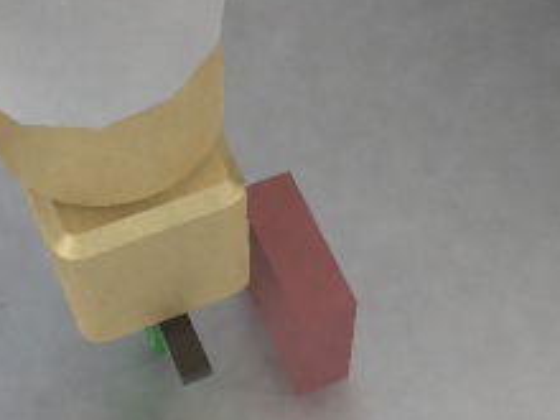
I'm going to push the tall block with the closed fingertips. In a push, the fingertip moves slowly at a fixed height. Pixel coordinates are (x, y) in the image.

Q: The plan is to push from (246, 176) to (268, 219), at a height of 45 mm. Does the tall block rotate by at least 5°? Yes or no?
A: No
